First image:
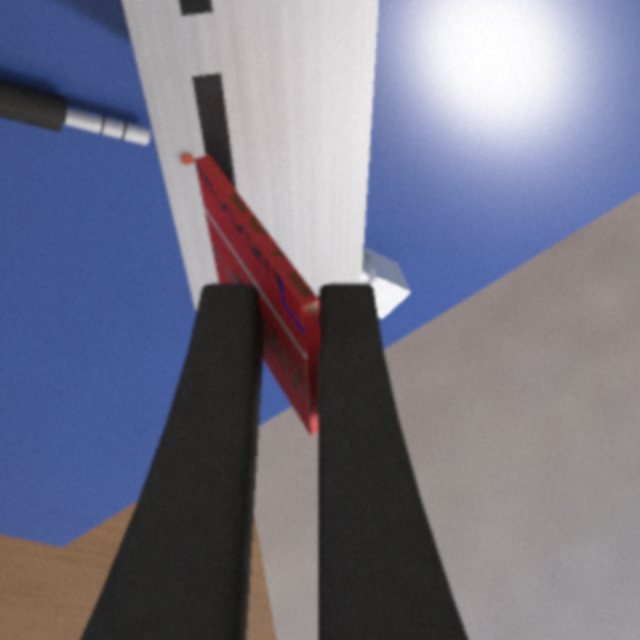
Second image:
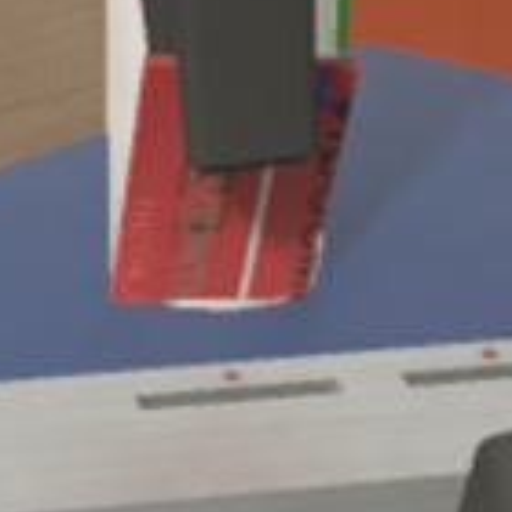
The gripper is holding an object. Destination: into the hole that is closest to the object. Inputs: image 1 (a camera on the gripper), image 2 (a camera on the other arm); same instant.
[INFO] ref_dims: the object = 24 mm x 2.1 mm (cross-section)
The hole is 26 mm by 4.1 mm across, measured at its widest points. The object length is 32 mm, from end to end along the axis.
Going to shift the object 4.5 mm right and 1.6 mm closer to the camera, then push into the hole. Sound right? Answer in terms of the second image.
Not yet. Tilt the object's back end 7° left and 13° farther from the camera, pivoting on its leading end. Then make that move, and push it straight in.
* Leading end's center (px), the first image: (214, 227)
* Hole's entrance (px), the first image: (218, 153)
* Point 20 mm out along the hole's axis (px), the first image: (237, 239)
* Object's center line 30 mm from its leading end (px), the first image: (306, 363)
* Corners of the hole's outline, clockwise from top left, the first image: (191, 76), (221, 72), (240, 216), (216, 220)
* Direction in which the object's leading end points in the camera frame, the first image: [-0.47, -0.65, 0.60]
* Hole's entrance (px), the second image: (240, 394)
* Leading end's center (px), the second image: (207, 295)
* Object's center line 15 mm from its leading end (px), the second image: (227, 191)
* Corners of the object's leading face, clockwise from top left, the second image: (109, 292), (300, 288), (304, 299), (112, 303)
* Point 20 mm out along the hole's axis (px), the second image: (247, 241)
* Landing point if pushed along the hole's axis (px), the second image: (204, 387)
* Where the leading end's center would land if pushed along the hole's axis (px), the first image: (204, 176)
